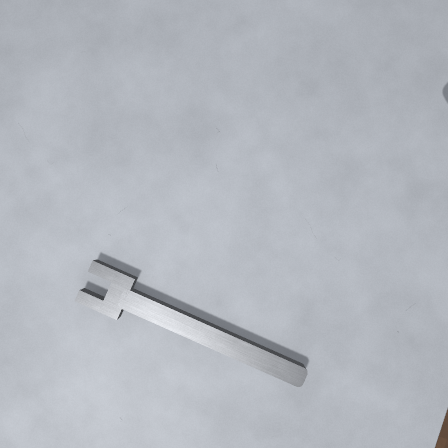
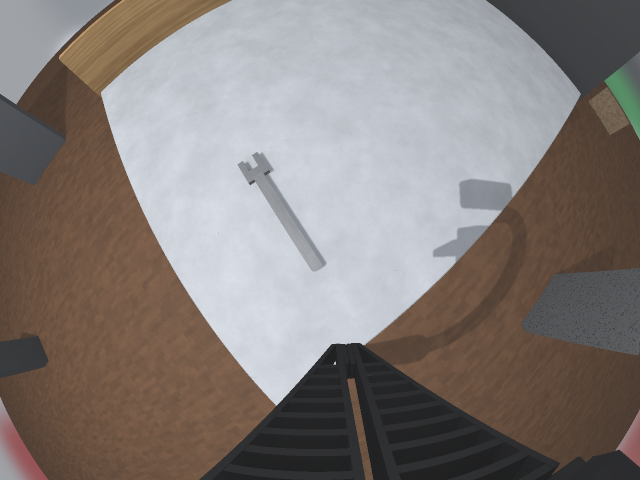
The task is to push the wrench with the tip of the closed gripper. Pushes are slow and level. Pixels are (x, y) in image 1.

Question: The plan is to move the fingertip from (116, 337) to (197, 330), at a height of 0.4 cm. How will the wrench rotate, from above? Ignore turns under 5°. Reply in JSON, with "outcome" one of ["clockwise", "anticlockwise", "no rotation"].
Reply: {"outcome": "no rotation"}
